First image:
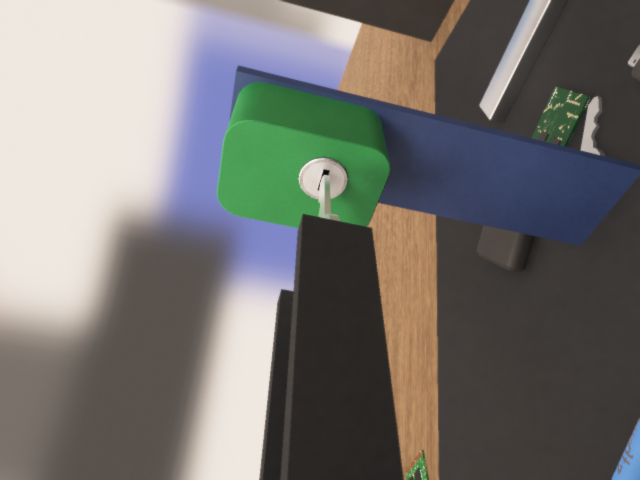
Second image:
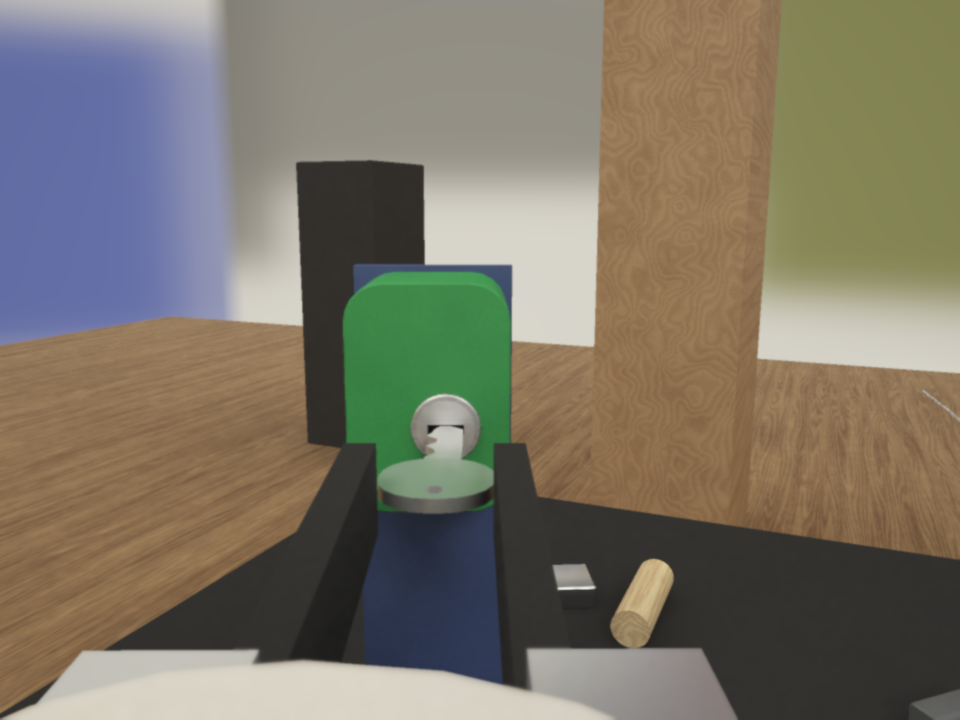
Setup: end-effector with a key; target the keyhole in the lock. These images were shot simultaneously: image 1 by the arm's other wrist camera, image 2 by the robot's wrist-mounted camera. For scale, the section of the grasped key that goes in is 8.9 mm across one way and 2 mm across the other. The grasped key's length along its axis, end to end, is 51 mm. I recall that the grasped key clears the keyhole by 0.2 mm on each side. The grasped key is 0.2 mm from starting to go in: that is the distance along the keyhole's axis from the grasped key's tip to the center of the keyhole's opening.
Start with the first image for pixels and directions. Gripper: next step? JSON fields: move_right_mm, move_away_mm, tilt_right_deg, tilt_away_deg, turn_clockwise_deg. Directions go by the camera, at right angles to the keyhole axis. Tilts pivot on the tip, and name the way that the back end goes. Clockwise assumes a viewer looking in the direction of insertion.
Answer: {"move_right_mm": -0.1, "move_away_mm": 0.0, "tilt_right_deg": 0, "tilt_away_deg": -1, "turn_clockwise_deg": 0}
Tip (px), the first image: (323, 180)
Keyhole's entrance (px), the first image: (323, 180)
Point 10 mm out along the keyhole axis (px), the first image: (323, 196)
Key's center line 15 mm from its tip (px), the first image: (324, 206)
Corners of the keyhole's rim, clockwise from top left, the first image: (323, 168), (330, 170), (323, 191), (317, 190)
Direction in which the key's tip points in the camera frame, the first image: [0.00, -0.66, 0.75]
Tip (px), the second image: (445, 429)
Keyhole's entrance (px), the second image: (445, 429)
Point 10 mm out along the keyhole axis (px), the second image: (444, 440)
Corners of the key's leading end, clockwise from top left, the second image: (440, 426), (450, 426), (451, 433), (440, 433)
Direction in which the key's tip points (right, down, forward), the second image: [0.00, -0.20, 0.98]
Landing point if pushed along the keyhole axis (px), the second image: (445, 429)
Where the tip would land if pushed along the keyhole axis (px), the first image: (323, 180)
